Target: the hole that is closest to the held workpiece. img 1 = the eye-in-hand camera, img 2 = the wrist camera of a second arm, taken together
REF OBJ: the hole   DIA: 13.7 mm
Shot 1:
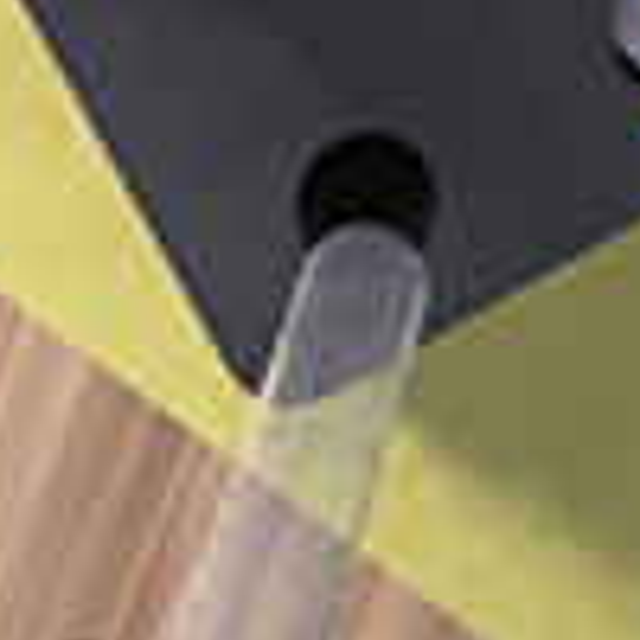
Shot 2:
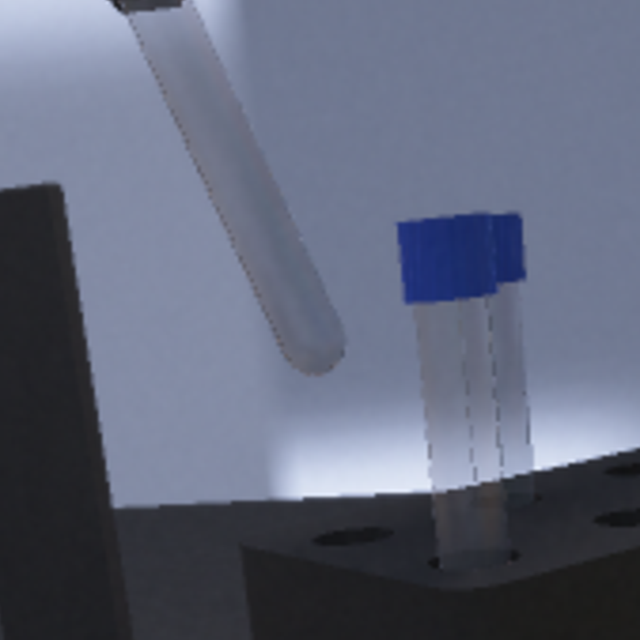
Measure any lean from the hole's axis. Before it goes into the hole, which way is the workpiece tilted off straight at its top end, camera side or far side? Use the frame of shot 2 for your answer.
Far side
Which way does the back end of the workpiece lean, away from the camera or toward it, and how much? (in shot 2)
Away from the camera, 8 degrees.
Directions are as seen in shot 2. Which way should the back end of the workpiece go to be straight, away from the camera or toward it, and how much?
Toward the camera, 8 degrees.
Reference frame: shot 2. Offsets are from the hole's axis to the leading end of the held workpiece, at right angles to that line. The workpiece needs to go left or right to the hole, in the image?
Right
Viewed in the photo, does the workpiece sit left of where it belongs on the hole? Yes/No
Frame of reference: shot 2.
Yes
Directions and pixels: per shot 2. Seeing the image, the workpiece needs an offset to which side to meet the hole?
The right
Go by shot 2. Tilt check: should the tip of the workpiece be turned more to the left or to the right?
left
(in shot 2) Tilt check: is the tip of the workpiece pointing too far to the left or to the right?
right
